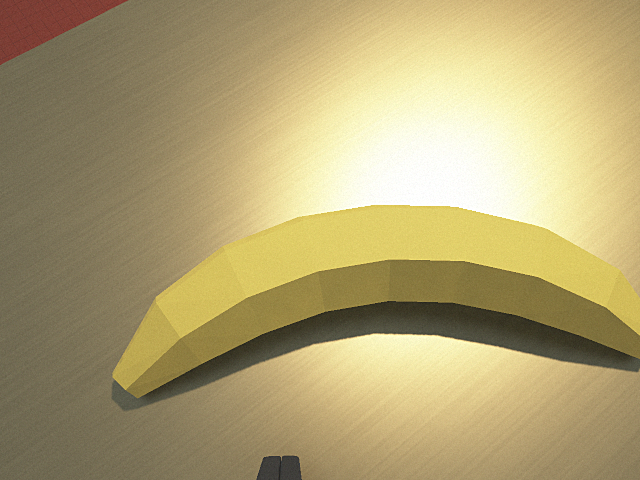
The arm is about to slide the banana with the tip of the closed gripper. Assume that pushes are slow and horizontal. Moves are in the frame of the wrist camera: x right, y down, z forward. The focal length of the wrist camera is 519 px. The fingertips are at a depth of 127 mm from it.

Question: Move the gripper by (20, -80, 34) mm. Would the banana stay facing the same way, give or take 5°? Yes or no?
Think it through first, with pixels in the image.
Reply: The push goes from (281, 466) to (353, 160).
In the image, it goes mostly up.
The center of mass is at (384, 276).
The push's line passes left of the center of mass.
Pushing up, left of the center of mass, turns it clockwise.
Answer: No
